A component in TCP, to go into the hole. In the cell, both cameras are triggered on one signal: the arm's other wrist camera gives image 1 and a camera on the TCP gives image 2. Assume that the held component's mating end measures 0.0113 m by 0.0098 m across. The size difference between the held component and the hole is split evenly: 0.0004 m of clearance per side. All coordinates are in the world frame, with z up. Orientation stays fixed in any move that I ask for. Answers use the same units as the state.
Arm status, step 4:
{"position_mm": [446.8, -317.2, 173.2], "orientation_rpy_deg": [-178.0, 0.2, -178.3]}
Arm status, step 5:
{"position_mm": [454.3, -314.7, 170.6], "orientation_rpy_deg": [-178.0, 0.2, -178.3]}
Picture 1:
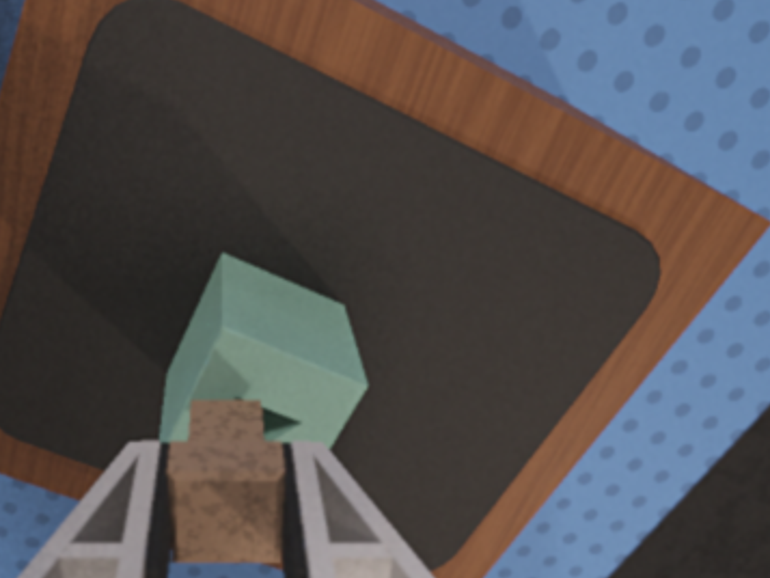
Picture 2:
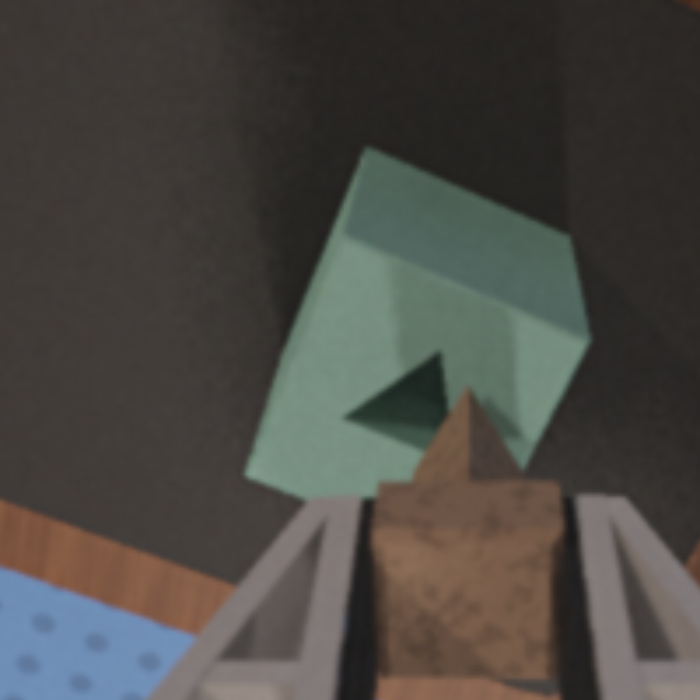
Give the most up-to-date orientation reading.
[-178.0, 0.2, -178.3]
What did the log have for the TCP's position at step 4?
[446.8, -317.2, 173.2]
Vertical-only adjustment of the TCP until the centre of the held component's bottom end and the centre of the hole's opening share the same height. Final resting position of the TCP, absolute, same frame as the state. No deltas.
[454.3, -314.7, 168.9]
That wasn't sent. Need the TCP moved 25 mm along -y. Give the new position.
[454.3, -339.7, 170.6]
